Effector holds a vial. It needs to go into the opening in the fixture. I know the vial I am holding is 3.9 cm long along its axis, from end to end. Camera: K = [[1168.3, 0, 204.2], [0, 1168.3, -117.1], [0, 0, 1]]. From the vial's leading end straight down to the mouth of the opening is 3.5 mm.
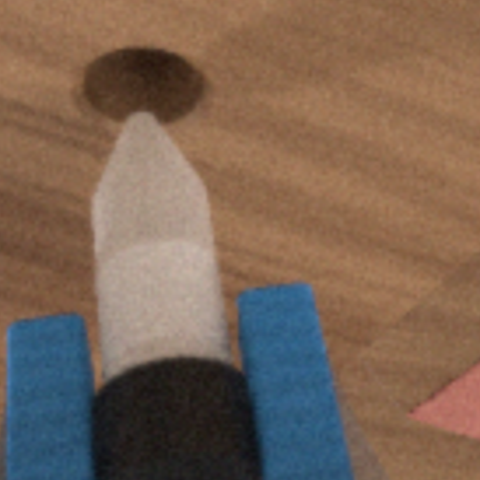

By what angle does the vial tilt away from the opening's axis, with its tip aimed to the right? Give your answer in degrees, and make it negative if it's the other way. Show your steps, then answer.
Tip at [140, 120]
30 mm back along its center line: [169, 388]
If it were straight, that would be at [122, 392]
The difference has a component of 46.8 px to the right
At about 11.53 px/mm, that's 46.8 / 11.53 = 4.1 mm
Its back end leans asin(4.1 / 30) = 8° that way, so its tip points to the left
Final answer: -8
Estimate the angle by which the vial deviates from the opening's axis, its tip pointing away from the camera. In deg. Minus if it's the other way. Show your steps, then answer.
If it were straight, the vial would be seen about 50° from end-on
It's seen about 50° from end-on
Its back end leans 50 - 50 = 0°
Final answer: 0
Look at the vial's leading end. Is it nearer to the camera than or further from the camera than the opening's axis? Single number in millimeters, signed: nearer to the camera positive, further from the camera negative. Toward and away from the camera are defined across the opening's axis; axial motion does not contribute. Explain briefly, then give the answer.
Tip at [140, 120], opening at [142, 95]
Gap along the axis ≈ 3.5 mm
Pushed straight in, it lands at [142, 95]
Its miss has a component of 0.1 px nearer to the camera
Scale that way ≈ 6.08 px/mm
Offset = 0.1 / 6.08 = 0.0 mm
Final answer: 0.0
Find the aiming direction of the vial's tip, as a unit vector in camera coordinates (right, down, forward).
[-0.13, -0.62, 0.78]
